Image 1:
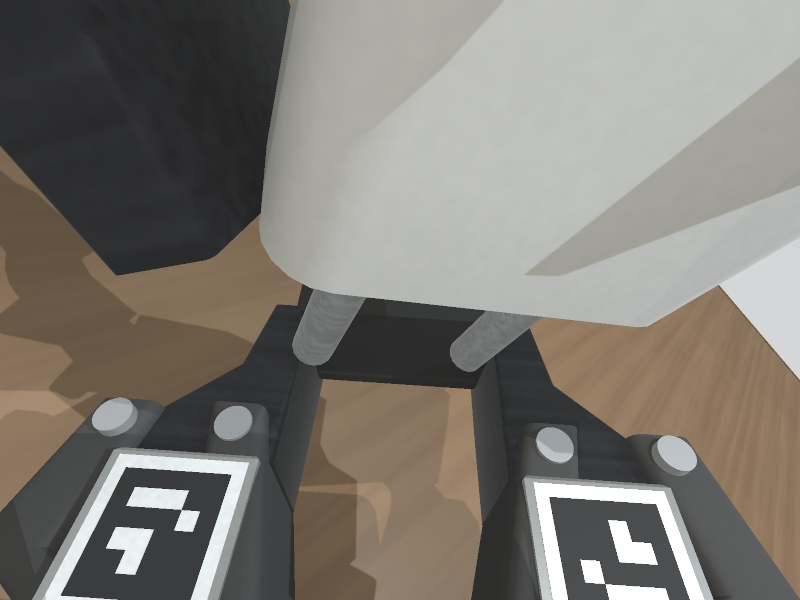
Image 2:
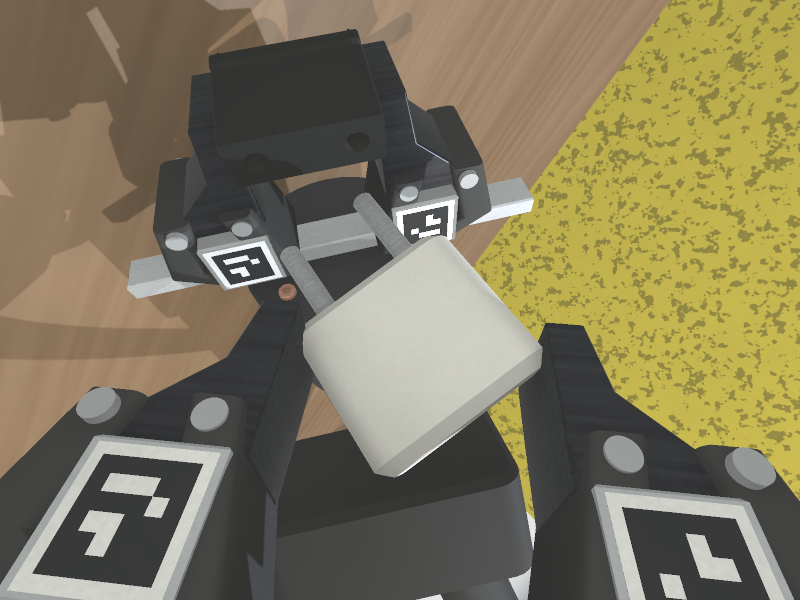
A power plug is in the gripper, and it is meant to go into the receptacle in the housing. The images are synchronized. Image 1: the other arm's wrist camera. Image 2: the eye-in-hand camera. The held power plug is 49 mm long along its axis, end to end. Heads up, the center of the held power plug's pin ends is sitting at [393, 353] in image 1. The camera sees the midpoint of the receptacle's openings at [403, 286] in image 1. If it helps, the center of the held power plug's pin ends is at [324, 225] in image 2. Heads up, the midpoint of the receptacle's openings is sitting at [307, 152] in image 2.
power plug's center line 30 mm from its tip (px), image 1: [572, 142]
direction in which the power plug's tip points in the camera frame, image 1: [-0.38, 0.53, 0.76]
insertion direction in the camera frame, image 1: [-0.03, 0.57, 0.82]
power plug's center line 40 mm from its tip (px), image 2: [436, 378]
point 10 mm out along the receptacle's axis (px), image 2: [316, 195]
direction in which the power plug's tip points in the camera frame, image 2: [-0.56, -0.74, 0.37]
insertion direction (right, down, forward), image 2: [-0.24, -0.89, 0.39]
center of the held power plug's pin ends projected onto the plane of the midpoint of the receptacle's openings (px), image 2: [319, 201]
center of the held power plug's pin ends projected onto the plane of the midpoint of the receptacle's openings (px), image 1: [392, 376]
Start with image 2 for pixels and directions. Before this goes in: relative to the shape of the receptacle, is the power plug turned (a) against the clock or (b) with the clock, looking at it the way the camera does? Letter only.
a
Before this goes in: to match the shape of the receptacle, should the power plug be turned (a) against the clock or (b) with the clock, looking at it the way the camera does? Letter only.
b
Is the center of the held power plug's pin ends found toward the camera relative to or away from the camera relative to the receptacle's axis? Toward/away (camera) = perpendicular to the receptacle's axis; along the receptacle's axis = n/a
away
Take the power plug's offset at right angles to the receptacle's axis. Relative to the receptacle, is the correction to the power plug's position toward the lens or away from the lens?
Toward the lens
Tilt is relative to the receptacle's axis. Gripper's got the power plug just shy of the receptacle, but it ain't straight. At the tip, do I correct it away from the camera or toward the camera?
Toward
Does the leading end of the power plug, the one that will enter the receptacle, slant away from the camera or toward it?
away
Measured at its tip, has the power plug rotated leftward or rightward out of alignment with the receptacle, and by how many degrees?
Leftward, 20°
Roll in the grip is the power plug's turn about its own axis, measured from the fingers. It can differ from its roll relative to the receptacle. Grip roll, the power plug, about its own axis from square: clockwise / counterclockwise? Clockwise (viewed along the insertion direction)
counterclockwise
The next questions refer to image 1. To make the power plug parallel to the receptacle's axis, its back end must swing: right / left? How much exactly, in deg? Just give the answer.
left, 20 degrees
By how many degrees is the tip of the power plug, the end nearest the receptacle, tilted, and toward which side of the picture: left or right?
20° to the left
